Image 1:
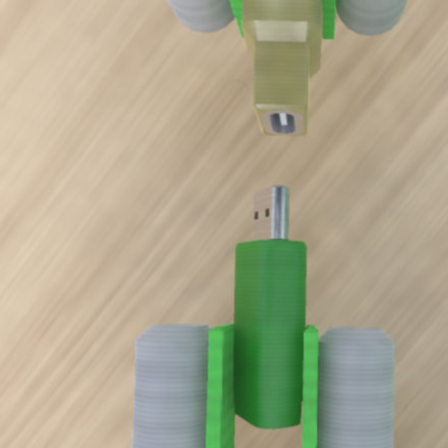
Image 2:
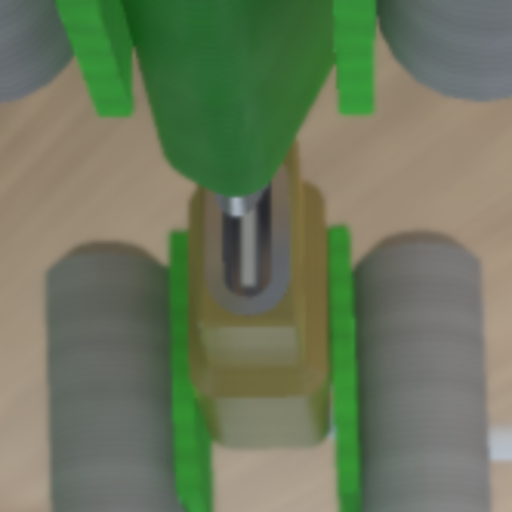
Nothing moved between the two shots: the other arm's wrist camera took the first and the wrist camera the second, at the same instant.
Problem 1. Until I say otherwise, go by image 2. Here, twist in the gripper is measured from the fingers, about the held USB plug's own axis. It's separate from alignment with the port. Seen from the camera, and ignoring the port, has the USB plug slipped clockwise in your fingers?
Yes
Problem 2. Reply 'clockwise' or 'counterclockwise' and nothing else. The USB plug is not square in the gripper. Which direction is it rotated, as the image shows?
clockwise
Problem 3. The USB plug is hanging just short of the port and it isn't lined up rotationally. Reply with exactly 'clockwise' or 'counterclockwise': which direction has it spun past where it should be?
clockwise
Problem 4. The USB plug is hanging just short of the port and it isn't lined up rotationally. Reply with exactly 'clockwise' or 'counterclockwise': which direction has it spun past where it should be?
clockwise
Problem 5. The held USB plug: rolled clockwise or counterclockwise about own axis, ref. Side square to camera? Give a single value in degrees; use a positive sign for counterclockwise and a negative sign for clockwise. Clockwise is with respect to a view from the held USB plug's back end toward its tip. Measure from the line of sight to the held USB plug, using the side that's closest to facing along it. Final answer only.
-36
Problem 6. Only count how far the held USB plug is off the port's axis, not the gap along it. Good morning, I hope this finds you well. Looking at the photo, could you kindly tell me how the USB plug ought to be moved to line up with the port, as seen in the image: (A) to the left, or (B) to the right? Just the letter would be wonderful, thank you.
A
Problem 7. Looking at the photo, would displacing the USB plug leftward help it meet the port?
Yes
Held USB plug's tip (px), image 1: [271, 189]
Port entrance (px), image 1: [282, 123]
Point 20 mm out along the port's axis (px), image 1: [280, 275]
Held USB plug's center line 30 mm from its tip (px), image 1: [266, 417]
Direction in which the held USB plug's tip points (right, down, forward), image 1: [0.02, -1.00, 0.01]
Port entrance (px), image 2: [247, 229]
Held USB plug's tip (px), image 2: [260, 154]
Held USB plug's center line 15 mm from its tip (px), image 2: [240, 9]
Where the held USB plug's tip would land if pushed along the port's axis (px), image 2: [269, 218]
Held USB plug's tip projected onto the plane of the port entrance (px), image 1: [272, 124]
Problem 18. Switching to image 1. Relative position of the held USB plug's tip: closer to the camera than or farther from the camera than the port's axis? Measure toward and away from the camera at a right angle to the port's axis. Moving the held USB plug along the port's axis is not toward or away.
Farther
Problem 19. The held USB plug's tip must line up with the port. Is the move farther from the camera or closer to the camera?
Closer
